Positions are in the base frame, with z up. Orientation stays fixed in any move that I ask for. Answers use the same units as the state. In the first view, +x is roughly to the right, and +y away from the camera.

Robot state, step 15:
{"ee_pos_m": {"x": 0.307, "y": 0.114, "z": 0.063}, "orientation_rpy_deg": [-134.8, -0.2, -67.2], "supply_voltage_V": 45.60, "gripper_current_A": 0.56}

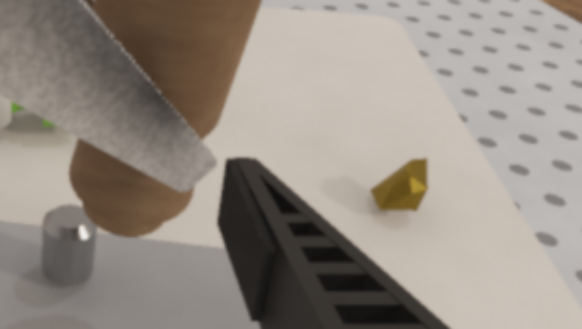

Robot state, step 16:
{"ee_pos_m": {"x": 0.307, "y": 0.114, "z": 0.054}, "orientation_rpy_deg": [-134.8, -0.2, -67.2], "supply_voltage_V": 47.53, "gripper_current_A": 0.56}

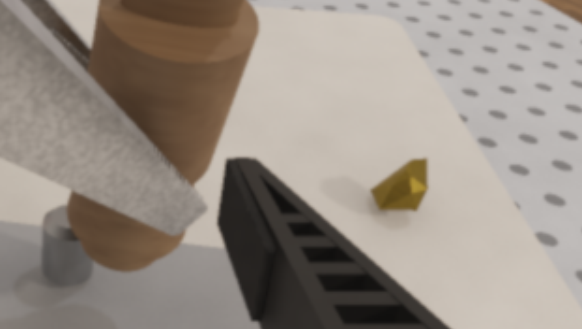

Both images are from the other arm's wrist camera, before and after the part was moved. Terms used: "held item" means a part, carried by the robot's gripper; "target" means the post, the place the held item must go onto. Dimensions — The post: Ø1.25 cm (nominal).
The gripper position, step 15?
{"x": 0.307, "y": 0.114, "z": 0.063}

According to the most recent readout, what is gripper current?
0.56 A
